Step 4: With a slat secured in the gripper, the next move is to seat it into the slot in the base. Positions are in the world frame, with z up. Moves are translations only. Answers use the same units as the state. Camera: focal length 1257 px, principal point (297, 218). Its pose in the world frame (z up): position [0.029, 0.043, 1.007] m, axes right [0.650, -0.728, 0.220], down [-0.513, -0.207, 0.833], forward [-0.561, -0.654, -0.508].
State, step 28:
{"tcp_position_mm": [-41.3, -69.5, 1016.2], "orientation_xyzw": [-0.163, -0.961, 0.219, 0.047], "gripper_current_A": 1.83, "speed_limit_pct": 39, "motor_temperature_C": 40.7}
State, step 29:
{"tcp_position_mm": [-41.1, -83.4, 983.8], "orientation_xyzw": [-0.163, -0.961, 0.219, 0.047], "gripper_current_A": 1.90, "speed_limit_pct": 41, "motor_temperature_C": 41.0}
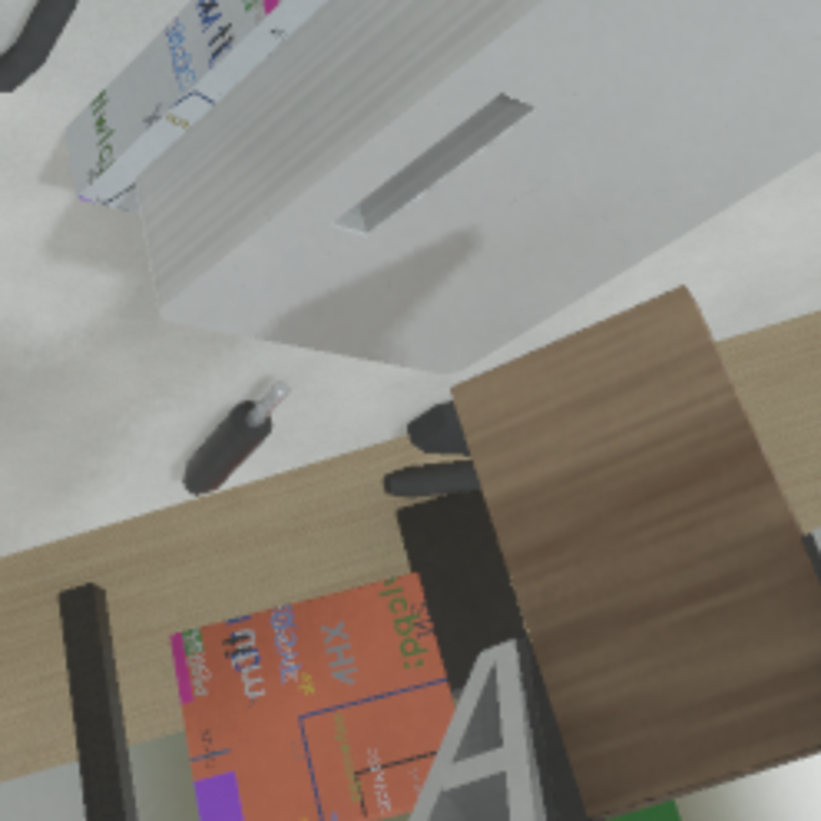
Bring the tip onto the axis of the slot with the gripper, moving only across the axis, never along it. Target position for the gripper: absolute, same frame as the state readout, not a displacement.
[-48.3, -77.4, 983.8]
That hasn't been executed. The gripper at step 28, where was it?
[-41.3, -69.5, 1016.2]
